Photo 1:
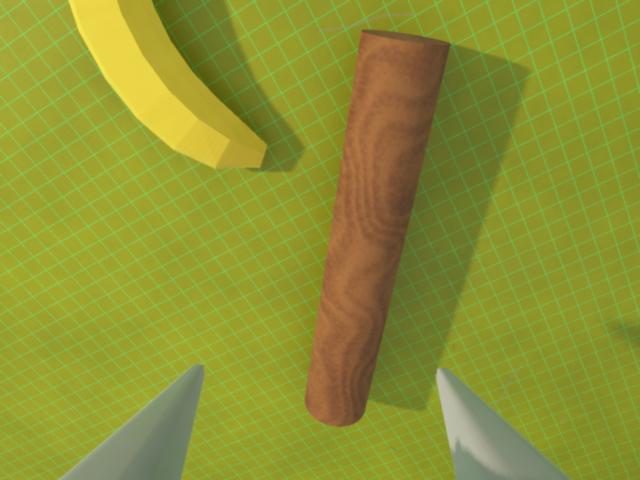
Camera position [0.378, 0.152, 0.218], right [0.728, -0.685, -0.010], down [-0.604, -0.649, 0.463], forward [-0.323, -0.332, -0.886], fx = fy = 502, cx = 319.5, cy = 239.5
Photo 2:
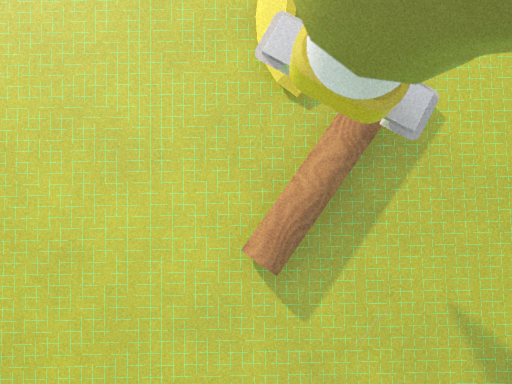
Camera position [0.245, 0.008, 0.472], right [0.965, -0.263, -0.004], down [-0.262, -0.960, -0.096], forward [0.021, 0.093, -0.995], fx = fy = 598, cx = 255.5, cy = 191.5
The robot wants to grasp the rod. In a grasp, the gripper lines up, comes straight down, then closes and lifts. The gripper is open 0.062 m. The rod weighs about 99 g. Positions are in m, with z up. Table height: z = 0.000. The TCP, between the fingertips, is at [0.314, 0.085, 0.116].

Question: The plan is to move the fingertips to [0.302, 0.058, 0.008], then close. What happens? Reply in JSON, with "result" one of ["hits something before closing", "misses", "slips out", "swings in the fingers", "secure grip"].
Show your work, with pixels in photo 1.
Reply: Open fingertips: [279, 258] and [407, 260]
Their height above the table: 0.008 m
Way in: clear.
The fingers overlap it by 0.026 m from their tips.
Width at the pads: 0.034 m
Once gripped, the pads press on it about 5° from head-on.
Weight: about 99 g
Center of mass: [363, 253], 0.008 m horizontally from the middle of where it's gripped
The pads can hold that.
Answer: {"result": "secure grip"}

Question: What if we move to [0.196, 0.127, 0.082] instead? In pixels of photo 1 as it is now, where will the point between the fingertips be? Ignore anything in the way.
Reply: [13, 407]

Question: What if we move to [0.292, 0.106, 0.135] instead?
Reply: [191, 425]

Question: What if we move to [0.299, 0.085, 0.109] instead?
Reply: [284, 380]

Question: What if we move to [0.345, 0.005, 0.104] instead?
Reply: [562, 432]
